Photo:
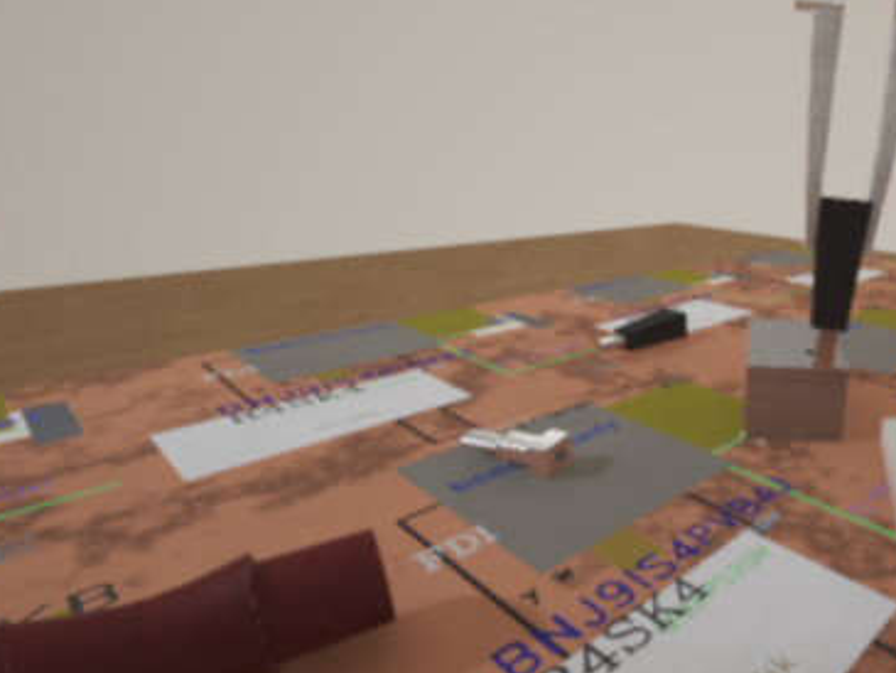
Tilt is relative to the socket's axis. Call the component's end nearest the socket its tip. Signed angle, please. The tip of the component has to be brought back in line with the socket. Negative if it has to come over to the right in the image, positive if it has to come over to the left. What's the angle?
-3°
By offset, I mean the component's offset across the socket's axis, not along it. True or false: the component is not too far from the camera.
True
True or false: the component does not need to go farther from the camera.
False
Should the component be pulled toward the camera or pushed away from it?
pushed
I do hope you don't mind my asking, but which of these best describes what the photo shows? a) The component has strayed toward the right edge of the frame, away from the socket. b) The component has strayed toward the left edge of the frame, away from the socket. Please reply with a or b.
a
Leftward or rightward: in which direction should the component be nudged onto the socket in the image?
Leftward
